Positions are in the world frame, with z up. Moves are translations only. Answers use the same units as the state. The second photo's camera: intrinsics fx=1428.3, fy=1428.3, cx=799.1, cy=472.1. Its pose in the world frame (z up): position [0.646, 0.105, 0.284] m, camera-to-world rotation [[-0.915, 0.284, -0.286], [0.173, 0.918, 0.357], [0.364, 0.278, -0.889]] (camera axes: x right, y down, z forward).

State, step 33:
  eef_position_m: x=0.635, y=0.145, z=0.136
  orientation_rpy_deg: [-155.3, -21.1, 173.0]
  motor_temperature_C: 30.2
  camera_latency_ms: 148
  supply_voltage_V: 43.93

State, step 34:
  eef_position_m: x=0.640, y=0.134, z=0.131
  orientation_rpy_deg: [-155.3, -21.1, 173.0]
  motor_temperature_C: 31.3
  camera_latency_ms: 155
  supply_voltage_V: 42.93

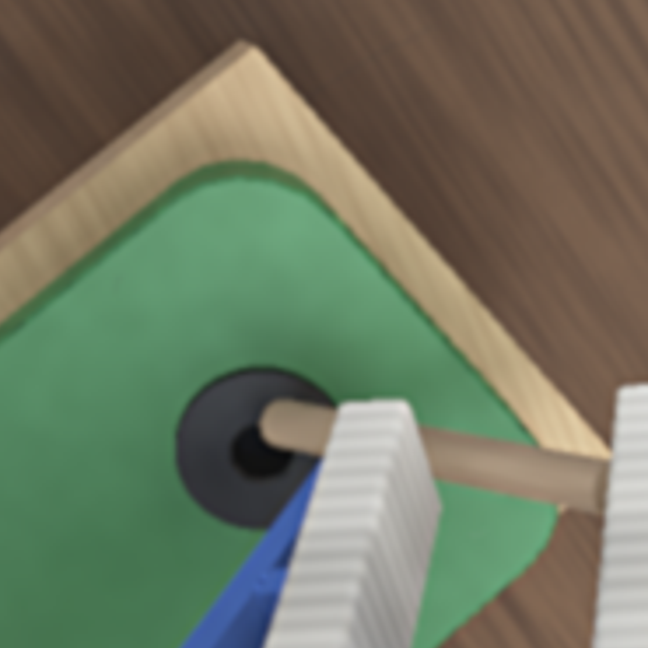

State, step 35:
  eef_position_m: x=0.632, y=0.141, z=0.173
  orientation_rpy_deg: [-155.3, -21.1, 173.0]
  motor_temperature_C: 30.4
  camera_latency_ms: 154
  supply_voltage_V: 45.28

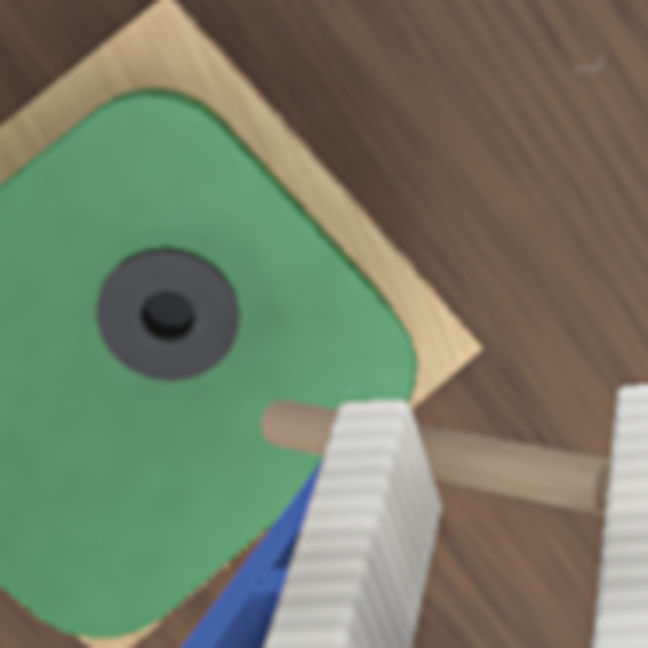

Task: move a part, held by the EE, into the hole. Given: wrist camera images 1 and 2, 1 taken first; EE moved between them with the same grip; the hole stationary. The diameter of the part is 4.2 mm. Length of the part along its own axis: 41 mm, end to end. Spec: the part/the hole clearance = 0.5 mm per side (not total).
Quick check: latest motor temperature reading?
30.4 C
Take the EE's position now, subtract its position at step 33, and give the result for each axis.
x=-0.003, y=-0.004, z=0.037
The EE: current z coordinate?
0.173 m
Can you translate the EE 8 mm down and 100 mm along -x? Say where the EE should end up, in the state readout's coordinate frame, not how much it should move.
x=0.532, y=0.141, z=0.165
